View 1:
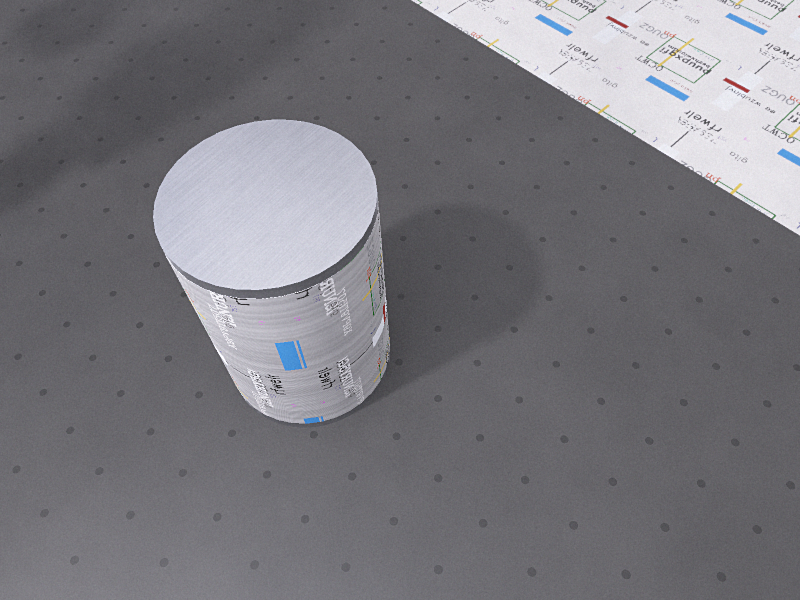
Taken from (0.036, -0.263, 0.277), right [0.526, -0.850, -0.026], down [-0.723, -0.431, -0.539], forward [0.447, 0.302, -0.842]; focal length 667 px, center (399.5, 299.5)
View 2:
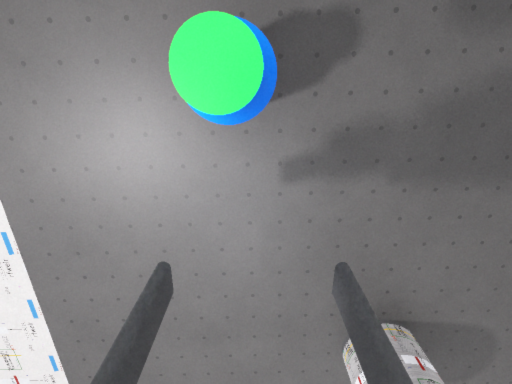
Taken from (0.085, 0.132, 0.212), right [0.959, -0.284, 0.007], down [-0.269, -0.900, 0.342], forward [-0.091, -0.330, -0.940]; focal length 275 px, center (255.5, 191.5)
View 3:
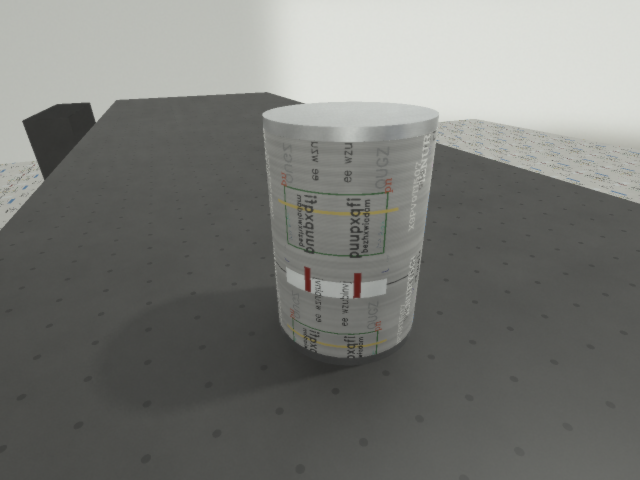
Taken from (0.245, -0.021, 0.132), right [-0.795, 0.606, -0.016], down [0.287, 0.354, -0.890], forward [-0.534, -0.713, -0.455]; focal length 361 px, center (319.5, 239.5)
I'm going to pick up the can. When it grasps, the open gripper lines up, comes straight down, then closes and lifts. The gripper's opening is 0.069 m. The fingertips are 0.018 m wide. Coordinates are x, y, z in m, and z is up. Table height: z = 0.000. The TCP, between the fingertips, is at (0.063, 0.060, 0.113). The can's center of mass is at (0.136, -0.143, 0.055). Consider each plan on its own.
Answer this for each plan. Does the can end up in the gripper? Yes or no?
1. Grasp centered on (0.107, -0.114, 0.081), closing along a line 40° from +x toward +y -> No
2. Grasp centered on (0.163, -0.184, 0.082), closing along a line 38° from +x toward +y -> No
